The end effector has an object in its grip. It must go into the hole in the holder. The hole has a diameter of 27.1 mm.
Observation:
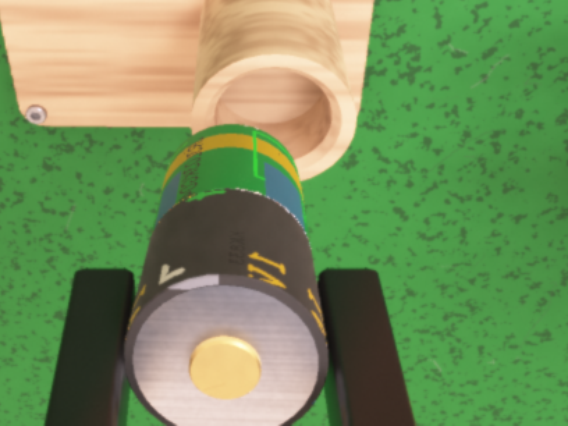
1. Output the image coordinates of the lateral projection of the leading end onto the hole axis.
(278, 207)

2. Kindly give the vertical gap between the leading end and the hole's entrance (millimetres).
26.7

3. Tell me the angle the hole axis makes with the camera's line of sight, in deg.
38

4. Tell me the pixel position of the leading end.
(232, 185)

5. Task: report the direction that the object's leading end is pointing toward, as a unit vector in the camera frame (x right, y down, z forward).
[0.05, -0.33, 0.94]

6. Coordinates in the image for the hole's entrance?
(273, 124)

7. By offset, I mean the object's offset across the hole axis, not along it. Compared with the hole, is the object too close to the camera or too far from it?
Too close

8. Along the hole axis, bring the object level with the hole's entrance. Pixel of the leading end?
(233, 103)

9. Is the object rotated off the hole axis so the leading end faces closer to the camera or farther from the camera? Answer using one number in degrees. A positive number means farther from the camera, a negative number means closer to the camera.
16

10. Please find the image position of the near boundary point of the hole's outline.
(272, 74)

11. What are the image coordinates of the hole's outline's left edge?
(213, 125)
